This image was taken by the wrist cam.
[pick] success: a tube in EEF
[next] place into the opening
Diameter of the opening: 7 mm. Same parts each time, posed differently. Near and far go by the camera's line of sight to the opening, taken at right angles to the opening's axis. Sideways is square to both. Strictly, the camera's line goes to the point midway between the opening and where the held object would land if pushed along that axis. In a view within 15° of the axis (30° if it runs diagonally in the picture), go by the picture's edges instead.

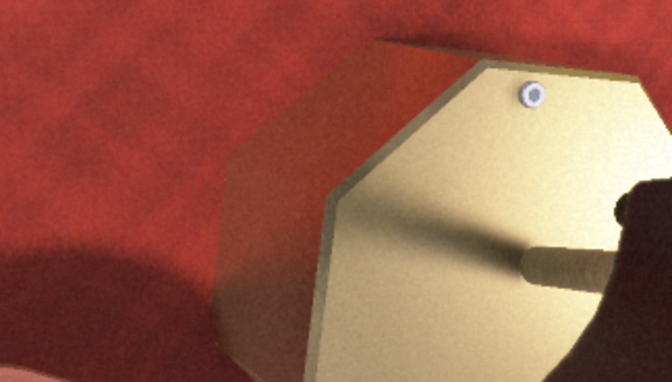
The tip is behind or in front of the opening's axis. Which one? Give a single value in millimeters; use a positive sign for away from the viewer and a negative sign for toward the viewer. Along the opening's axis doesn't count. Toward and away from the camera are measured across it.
-15.8
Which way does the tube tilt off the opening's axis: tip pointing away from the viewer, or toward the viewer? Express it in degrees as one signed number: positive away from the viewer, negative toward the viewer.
16
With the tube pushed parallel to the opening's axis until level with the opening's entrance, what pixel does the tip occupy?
(534, 264)

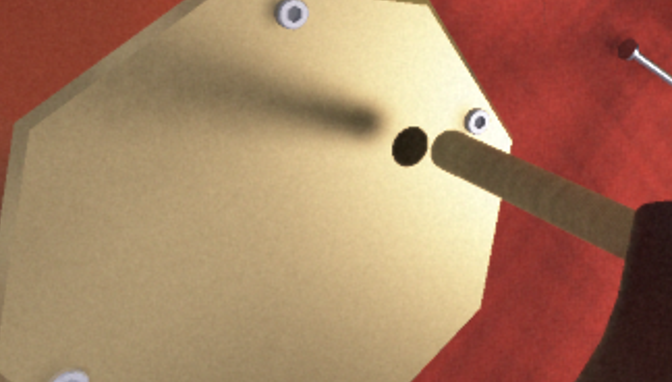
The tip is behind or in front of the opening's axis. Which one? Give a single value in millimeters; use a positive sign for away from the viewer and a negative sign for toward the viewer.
0.6
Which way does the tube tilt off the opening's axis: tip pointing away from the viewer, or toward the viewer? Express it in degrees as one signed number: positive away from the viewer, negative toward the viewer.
3
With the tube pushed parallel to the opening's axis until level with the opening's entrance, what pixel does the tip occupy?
(418, 136)

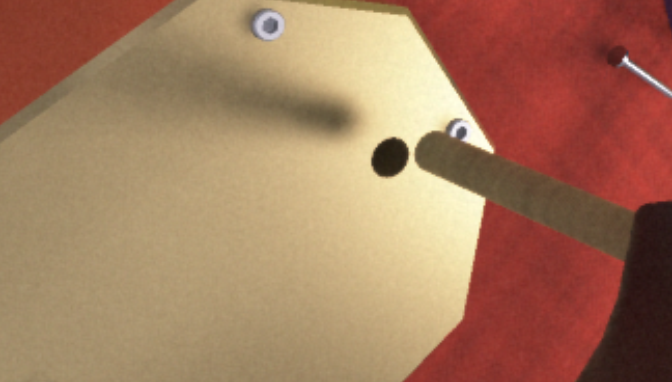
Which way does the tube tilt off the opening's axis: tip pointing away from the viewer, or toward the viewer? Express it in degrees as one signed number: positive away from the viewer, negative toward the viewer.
0
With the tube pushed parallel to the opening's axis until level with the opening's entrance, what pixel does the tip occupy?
(398, 136)

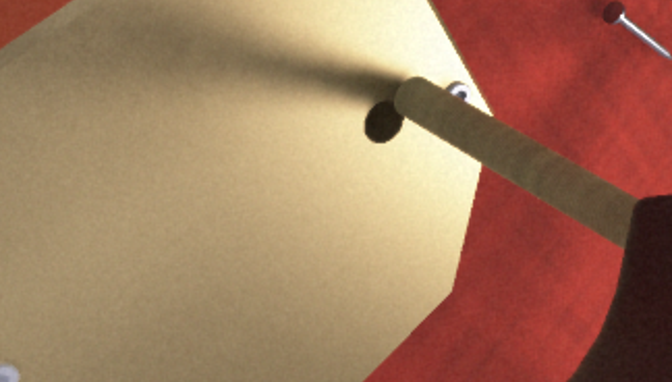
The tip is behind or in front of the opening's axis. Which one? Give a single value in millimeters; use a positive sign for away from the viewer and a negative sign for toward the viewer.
2.0
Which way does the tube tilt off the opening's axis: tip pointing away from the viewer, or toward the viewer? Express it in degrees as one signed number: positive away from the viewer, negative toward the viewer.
-4
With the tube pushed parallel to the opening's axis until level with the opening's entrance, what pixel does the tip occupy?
(411, 95)

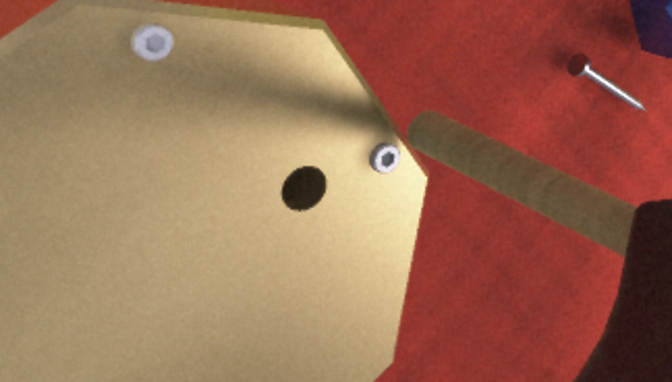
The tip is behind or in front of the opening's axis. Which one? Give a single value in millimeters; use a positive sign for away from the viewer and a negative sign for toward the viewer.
13.1
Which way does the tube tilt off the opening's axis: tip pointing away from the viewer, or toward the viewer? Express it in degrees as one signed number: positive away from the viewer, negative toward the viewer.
-2
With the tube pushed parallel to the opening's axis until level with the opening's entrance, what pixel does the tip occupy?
(421, 128)
